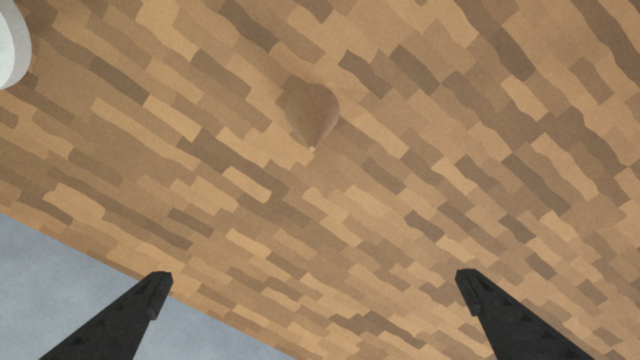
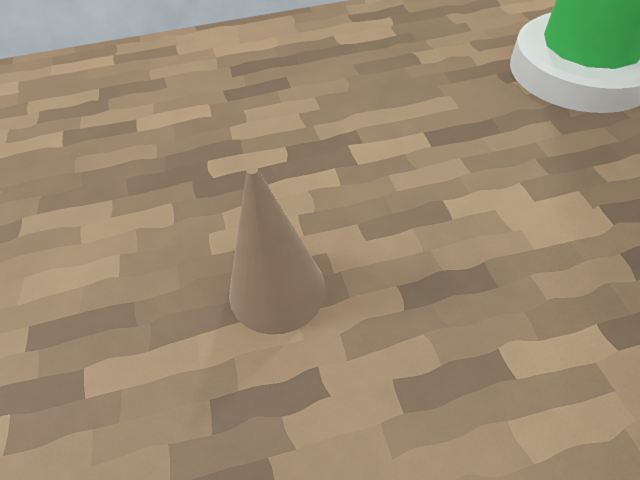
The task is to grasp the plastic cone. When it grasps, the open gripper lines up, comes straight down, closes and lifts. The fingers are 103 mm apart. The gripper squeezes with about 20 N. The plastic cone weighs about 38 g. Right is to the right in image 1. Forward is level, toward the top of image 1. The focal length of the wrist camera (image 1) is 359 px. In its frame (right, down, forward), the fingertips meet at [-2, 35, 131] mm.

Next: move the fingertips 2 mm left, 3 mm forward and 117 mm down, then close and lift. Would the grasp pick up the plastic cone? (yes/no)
yes

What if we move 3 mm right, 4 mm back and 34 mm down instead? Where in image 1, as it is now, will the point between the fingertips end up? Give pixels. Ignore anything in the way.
[321, 228]

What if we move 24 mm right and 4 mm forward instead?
[381, 266]

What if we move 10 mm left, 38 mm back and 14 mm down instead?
[293, 316]

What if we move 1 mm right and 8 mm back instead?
[318, 291]
